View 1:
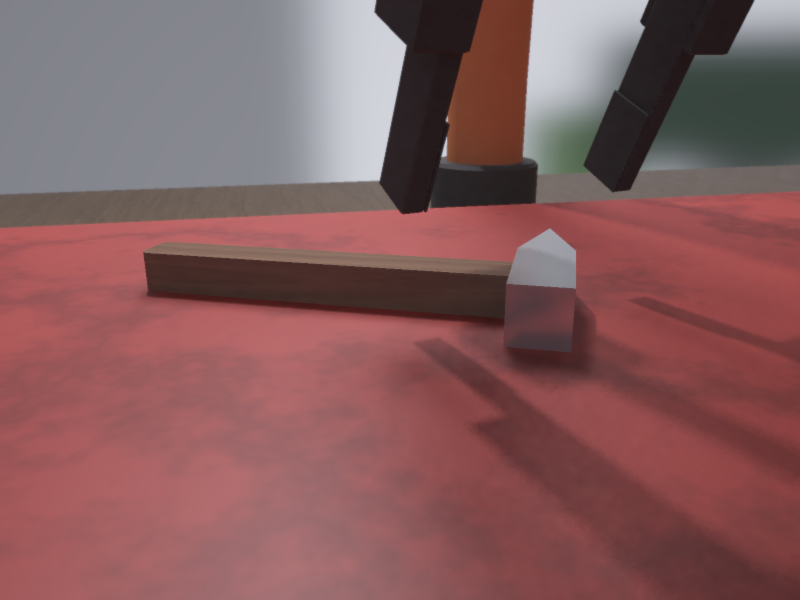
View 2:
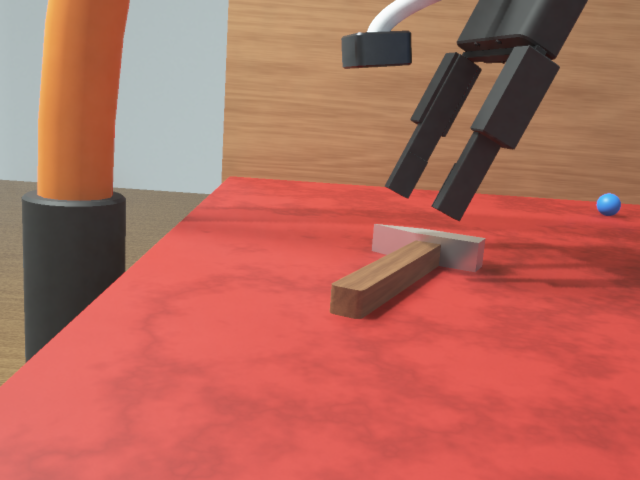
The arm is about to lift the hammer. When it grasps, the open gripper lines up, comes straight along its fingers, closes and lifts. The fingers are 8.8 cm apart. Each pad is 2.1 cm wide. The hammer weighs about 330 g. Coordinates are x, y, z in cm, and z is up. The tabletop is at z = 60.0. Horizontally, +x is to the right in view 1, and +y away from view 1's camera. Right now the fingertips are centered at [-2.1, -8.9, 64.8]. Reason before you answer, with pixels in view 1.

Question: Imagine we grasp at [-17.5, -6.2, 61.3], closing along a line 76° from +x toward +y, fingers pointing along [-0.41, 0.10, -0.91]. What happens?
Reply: Open fingertips: [95, 284] and [206, 234]
Their height above the table: 1.3 cm
Way in: clear.
The fingers overlap it by 1.0 cm from their tips.
Width at the pads: 2.0 cm
Once gripped, the pads press on it head-on.
Weight: about 330 g
Center of mass: [518, 286]
That's more twist than the pads can resist.
Answer: It swings in the fingers, since they grip too far from its center of mass.
